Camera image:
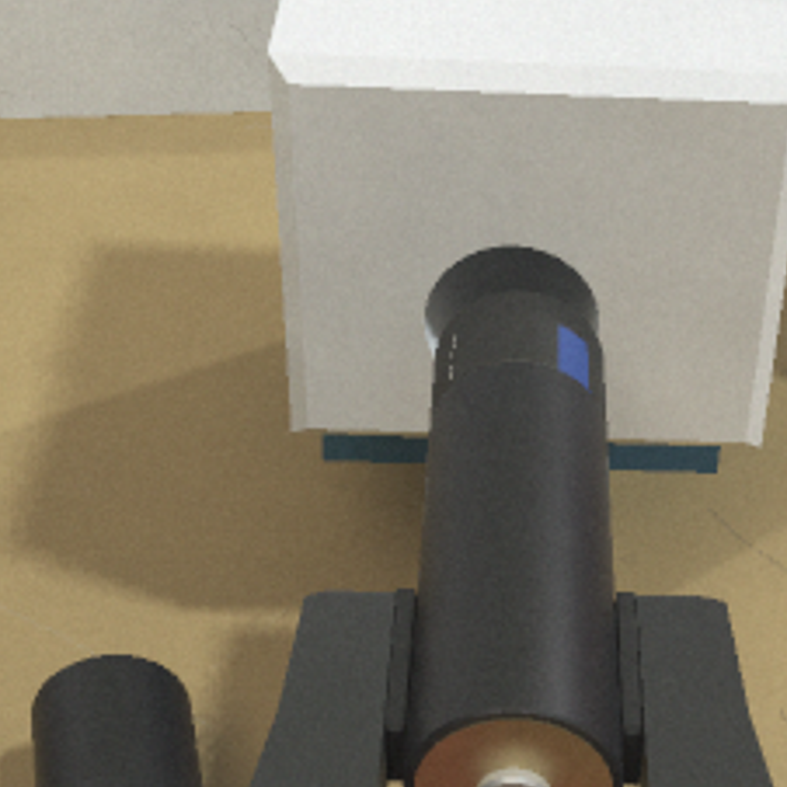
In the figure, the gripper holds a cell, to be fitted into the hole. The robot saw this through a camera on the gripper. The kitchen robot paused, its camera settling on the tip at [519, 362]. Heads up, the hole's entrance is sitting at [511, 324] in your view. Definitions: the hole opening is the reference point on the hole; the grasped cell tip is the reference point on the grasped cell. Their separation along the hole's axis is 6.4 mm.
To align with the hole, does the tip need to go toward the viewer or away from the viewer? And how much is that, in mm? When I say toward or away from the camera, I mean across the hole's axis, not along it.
Away, 0.2 mm
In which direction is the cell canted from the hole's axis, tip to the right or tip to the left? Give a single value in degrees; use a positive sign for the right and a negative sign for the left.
0
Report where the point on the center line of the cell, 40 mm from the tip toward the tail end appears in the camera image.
[514, 686]
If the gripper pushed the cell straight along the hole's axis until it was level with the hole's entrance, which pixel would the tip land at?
[519, 322]
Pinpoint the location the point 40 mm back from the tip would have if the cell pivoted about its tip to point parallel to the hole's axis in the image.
[514, 686]
